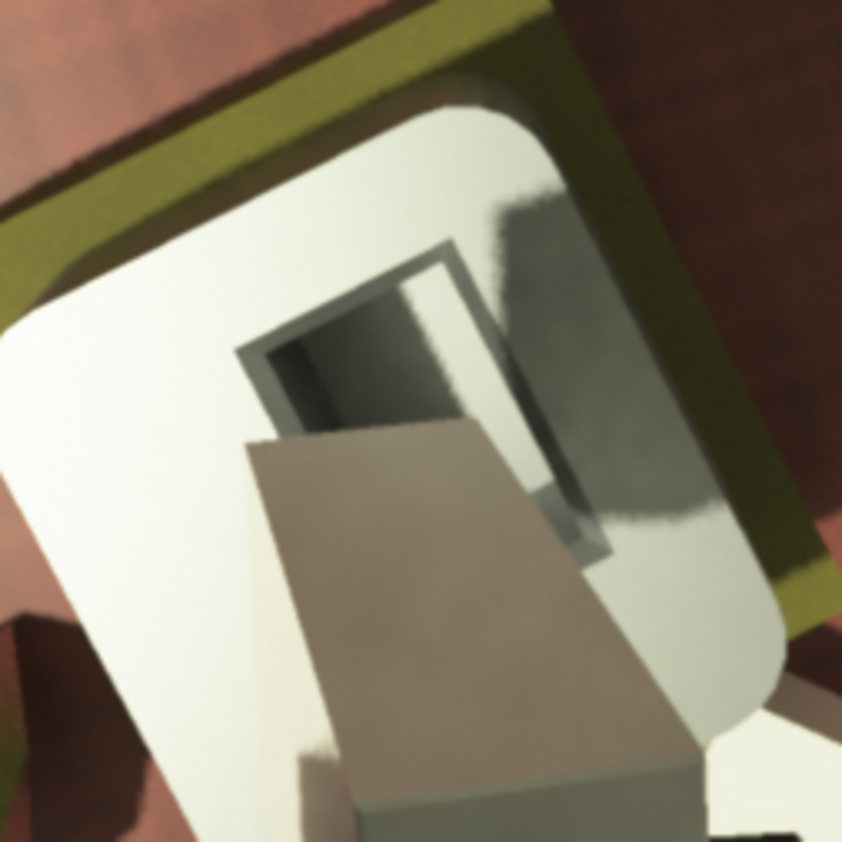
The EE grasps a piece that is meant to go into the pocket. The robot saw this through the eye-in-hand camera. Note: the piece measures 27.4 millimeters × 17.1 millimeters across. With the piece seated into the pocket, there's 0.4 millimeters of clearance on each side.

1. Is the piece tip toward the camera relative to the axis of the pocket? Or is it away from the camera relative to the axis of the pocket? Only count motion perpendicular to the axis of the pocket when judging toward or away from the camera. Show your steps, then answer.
Leading end at (369,610), pocket at (424,452)
Gap along the axis ≈ 35.2 mm
Pushed straight in, it lands at (383,471)
Its miss has a component of 22.3 px away from the camera
Scale that way ≈ 11.1 px/mm
Offset = 22.3 / 11.1 = 2.0 mm
Final answer: Away

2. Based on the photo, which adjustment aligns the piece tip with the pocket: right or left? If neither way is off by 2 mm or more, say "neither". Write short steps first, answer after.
Leading end at (369,610), pocket at (424,452)
Gap along the axis ≈ 35.2 mm
Pushed straight in, it lands at (383,471)
Its miss has a component of 39.9 px left
Scale that way ≈ 11.26 px/mm
Offset = 39.9 / 11.26 = 3.5 mm
Final answer: Right

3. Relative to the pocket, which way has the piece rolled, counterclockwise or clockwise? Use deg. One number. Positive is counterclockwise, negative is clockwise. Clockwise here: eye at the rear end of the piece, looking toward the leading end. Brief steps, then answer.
Across its leading end, its midline runs from (252,625) to (483,596)
Matched to the pocket, that would run from (265,671) to (471,551)
So it's rolled about 24° clockwise
Final answer: -24

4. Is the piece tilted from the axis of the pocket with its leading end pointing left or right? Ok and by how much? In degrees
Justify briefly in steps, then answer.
Leading end at (369,610)
30 mm back along its center line: (442,793)
If it were straight, that would be at (351,787)
The difference has a component of 90.9 px right
At about 16.71 px/mm, that's 90.9 / 16.71 = 5.4 mm
Its rear end leans asin(5.4 / 30) = 10° that way, so its leading end points left
Final answer: Left, 10°

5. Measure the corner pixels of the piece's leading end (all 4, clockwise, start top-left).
(242,440), (475,415), (491,774), (262,807)

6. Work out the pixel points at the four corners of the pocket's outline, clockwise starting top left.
(262,358), (442,266), (585,544), (407,635)

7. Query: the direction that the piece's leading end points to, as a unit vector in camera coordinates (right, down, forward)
[-0.22, -0.07, 0.97]

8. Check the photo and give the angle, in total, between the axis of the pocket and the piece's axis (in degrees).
10°
